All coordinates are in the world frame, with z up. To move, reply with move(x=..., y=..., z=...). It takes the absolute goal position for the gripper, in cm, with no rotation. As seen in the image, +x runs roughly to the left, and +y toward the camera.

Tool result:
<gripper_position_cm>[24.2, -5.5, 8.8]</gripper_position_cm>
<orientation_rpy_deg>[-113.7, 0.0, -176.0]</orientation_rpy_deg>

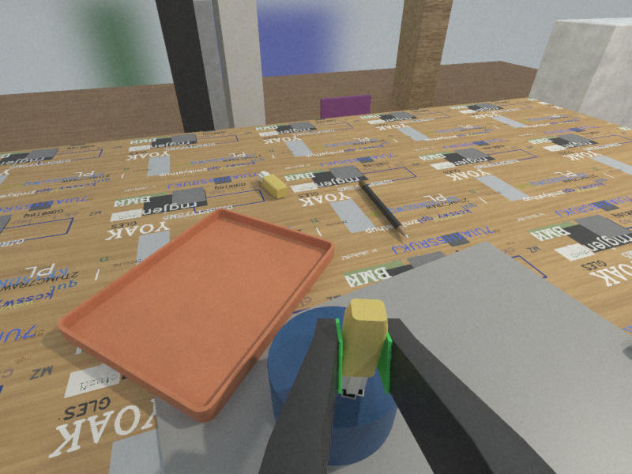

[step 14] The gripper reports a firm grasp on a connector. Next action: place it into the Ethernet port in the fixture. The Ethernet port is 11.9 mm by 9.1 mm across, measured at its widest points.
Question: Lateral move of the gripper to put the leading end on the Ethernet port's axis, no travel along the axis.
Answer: move(x=24.2, y=-5.5, z=8.8)
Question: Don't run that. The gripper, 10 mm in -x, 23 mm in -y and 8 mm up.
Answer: move(x=23.2, y=-7.8, z=9.6)
